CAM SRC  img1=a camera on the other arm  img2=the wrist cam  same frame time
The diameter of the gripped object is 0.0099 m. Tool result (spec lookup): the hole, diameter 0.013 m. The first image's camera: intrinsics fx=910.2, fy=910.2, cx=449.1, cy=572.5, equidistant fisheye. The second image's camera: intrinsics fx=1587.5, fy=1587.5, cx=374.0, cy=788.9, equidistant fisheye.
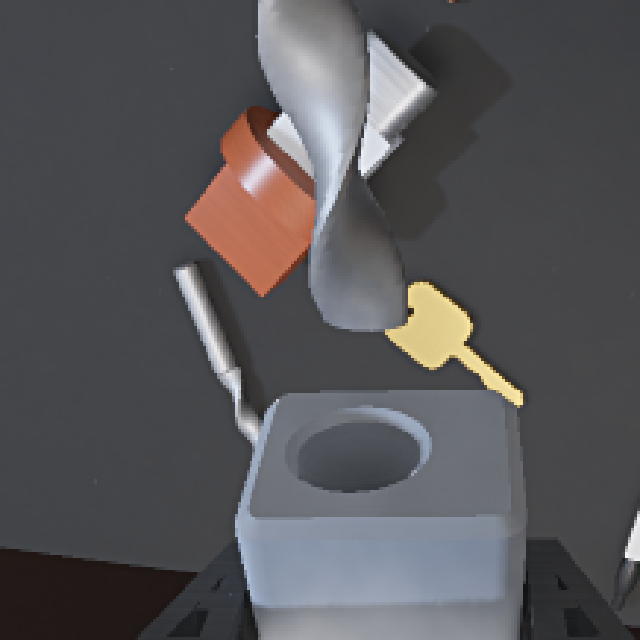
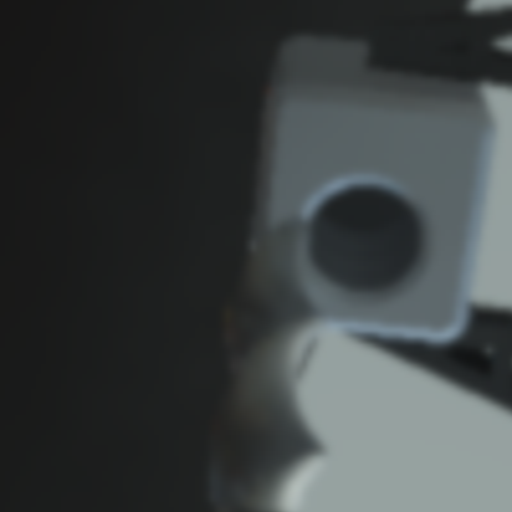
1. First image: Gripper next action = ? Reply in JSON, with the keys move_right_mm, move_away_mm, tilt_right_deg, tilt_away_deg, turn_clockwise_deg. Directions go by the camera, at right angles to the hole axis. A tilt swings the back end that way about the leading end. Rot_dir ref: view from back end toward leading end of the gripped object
{"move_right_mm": -1.9, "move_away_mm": -8.8, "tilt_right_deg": 6, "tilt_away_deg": 0, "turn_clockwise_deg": 0}
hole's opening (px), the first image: [357, 447]
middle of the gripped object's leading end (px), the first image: [365, 319]
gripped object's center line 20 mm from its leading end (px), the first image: [331, 141]
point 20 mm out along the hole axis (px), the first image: [342, 271]
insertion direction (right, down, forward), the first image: [0.01, 0.73, 0.69]
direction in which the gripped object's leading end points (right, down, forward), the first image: [0.12, 0.71, 0.70]
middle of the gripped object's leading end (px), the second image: [281, 254]
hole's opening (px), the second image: [364, 241]
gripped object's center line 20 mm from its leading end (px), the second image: [275, 339]
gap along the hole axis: 10 mm
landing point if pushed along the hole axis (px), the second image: [284, 226]
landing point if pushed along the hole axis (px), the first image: [371, 400]
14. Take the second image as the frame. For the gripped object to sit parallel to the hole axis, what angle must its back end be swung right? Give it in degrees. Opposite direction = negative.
-0.8
